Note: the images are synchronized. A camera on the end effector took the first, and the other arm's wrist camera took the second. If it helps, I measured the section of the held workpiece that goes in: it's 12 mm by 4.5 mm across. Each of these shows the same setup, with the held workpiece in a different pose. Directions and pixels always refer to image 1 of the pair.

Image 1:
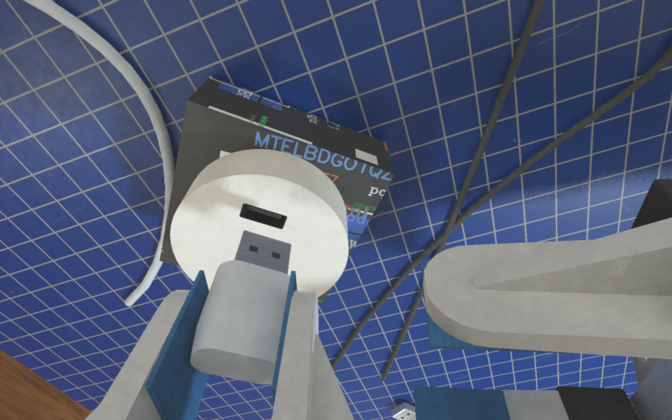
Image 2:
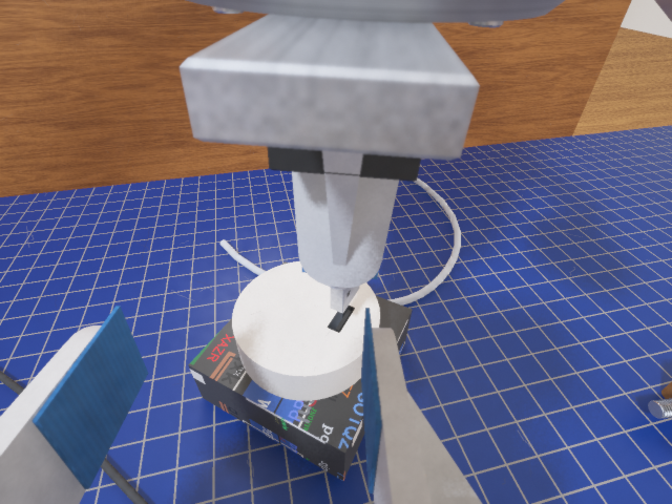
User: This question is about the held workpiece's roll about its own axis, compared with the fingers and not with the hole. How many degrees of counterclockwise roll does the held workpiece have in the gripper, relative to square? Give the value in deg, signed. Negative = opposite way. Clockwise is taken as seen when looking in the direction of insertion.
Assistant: -23
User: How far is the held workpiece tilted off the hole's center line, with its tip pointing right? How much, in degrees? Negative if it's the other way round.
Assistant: 0
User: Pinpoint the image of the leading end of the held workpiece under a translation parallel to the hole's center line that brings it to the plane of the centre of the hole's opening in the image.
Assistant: (272, 213)
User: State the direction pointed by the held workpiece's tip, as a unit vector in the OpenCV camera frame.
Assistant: [-0.01, -0.57, 0.82]
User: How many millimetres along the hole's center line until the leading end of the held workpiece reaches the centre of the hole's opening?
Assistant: 12.7 mm

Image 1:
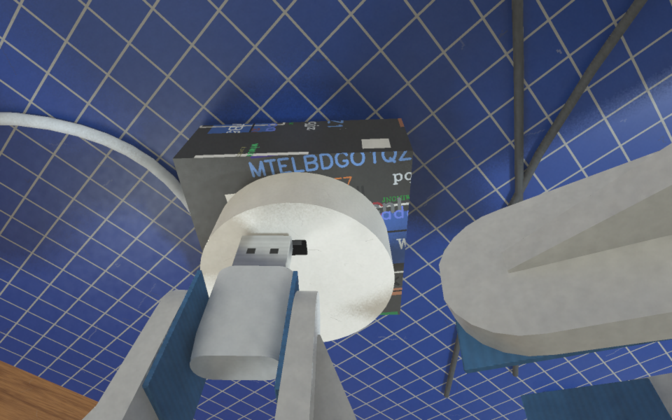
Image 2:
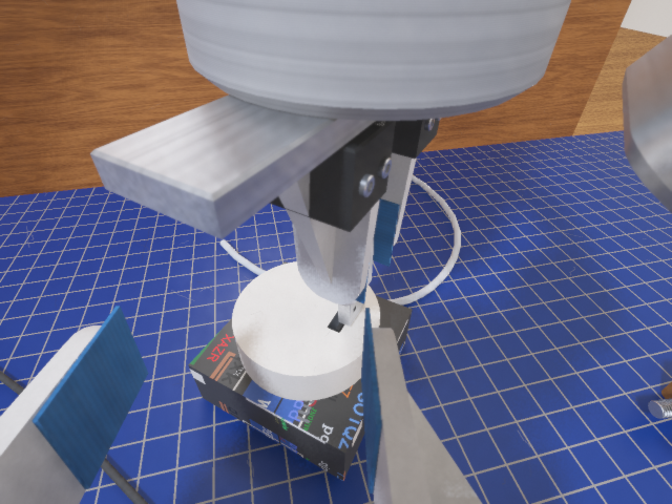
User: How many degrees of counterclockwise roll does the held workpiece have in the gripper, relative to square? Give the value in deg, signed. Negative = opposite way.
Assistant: 0
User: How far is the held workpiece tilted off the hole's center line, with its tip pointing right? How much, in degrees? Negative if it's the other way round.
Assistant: -1
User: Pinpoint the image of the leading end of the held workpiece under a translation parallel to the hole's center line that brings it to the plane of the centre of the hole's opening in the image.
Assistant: (268, 240)
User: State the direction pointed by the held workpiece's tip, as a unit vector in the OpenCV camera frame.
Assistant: [0.01, -0.59, 0.81]
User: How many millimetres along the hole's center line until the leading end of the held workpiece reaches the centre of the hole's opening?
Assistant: 0.7 mm

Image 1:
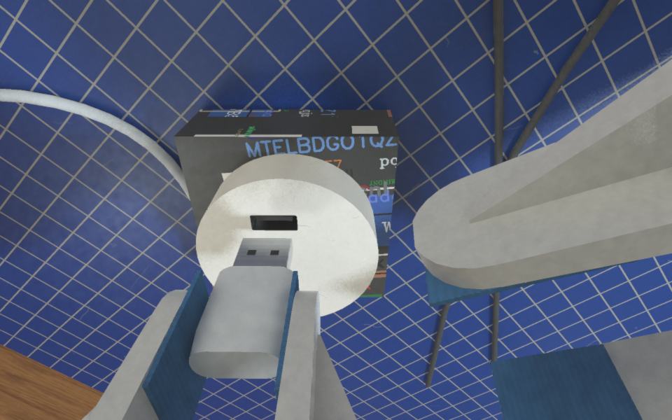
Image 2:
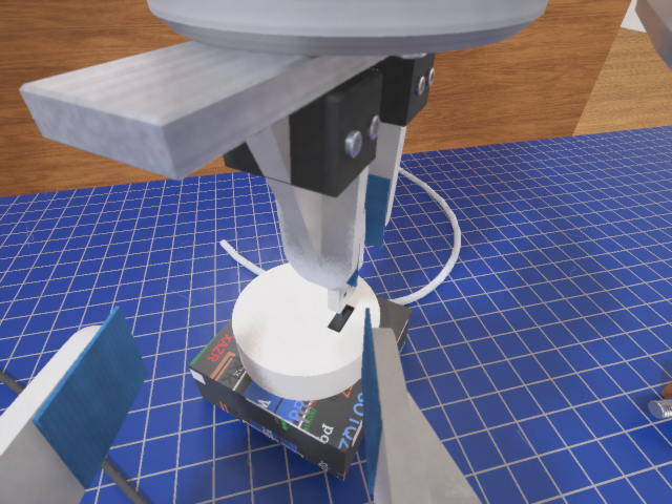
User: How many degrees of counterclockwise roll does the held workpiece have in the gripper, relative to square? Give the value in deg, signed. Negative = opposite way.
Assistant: 0
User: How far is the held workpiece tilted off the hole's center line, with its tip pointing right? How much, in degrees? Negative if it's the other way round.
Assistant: 0
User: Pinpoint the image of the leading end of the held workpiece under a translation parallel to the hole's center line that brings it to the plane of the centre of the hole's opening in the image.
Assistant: (274, 223)
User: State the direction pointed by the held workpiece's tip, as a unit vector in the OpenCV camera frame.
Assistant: [0.01, -0.55, 0.84]
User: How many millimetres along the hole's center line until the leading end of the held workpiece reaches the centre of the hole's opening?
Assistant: 9.2 mm

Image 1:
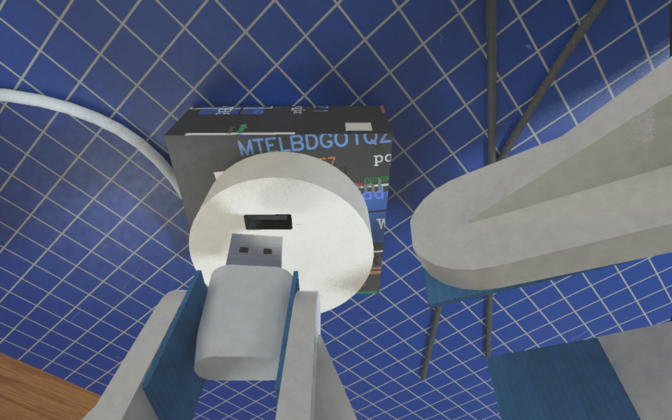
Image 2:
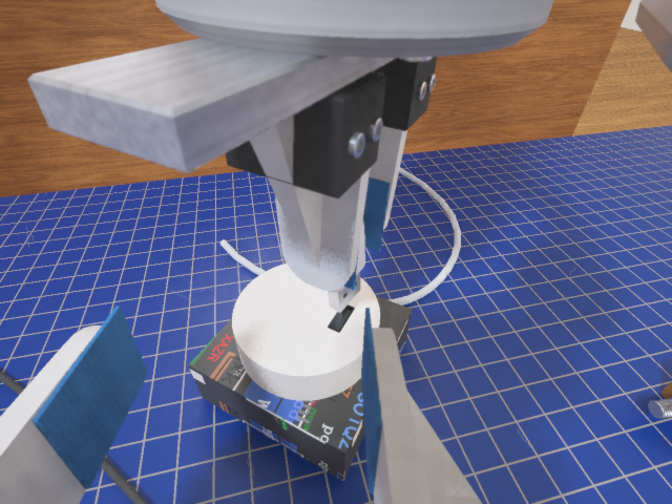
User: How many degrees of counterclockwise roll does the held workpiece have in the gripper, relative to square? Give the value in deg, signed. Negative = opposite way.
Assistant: -10
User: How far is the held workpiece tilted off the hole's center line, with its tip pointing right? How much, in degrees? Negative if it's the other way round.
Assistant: -5
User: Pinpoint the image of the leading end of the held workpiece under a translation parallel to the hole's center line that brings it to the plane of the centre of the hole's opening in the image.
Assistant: (262, 220)
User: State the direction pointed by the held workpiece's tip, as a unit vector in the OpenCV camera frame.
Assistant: [-0.09, -0.60, 0.79]
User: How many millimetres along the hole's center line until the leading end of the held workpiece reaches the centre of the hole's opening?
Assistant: 8.7 mm
